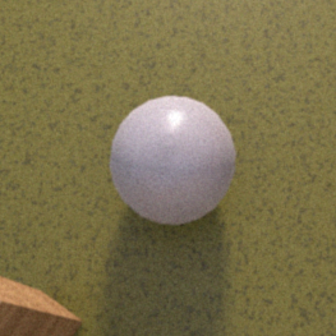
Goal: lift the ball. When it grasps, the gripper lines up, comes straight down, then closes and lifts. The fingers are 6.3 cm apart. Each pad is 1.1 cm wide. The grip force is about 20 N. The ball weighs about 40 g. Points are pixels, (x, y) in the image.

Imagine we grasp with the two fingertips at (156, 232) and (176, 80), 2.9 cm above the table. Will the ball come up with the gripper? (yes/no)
yes
